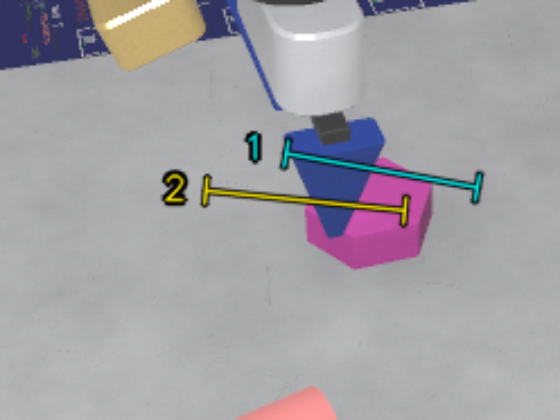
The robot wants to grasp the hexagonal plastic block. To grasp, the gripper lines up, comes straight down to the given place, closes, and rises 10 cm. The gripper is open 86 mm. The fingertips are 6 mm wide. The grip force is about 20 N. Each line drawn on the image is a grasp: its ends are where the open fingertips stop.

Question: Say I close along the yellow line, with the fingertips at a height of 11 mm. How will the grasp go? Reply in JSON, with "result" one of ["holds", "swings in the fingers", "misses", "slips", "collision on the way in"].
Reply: {"result": "collision on the way in"}
